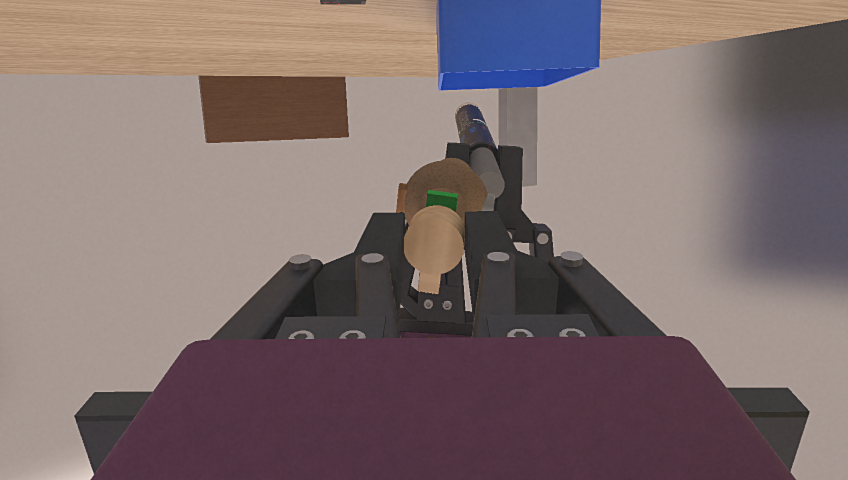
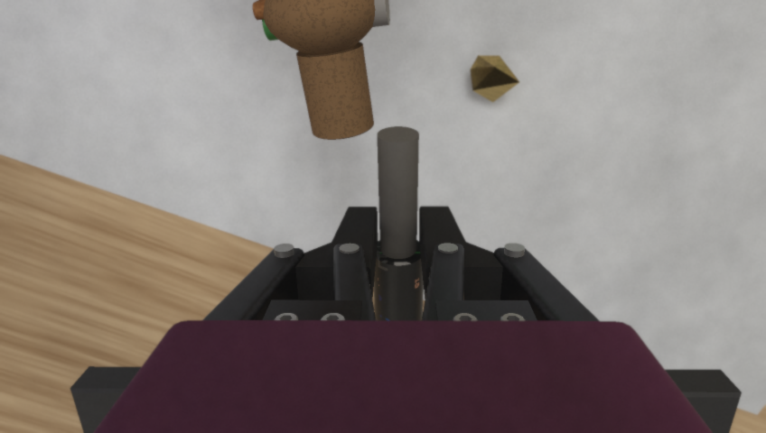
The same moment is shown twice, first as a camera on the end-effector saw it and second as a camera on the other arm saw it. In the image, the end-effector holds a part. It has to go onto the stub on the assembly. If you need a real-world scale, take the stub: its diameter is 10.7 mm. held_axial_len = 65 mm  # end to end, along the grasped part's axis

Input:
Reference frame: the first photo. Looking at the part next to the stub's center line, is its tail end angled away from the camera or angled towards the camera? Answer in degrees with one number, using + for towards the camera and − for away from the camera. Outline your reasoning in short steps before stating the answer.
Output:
Leading end at [451, 179]
50 mm back along its center line: [438, 226]
If it were straight, that would be at [457, 232]
The difference has a component of 9.7 px towards the camera
At about 3.31 px/mm, that's 9.7 / 3.31 = 2.9 mm
Its tail end leans asin(2.9 / 50) = 3° that way, so its leading end points away from the camera
So: 3
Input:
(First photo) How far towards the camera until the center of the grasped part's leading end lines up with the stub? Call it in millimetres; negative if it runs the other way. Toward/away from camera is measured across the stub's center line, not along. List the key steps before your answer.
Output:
The first photo: leading end at [451, 179], stub at [489, 185]
The second photo: leading end at [343, 128], stub at [397, 134]
Let g be the gap along the axis, d the offset away from the first photo's camera, and s the offset to the right in the first photo
s ≈ -13.0 mm
In the first photo it looks -6.3 mm out along the axis: 0.32 g + 0.94 d + 0.09 s = -6.3
In the second photo it looks 1.6 mm out along the axis: 0.93 g - 0.36 d + 0.11 s = 1.6
Solving: g = 1.0 mm, d = -5.8 mm
So: -5.8
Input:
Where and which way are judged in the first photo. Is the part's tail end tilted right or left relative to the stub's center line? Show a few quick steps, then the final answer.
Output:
Leading end at [451, 179]
50 mm back along its center line: [438, 226]
If it were straight, that would be at [457, 232]
The difference has a component of 16.9 px left
At about 3.57 px/mm, that's 16.9 / 3.57 = 4.7 mm
Its tail end leans asin(4.7 / 50) = 5° that way, so its leading end points right
So: left
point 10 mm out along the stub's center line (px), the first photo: [492, 194]
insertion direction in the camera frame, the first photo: [0.01, -0.40, 0.92]
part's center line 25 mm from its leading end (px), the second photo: [325, 27]
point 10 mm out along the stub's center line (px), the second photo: [397, 95]
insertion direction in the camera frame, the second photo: [0.02, 0.85, 0.52]
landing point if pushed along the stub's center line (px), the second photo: [343, 131]
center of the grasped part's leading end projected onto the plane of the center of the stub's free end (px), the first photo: [451, 178]
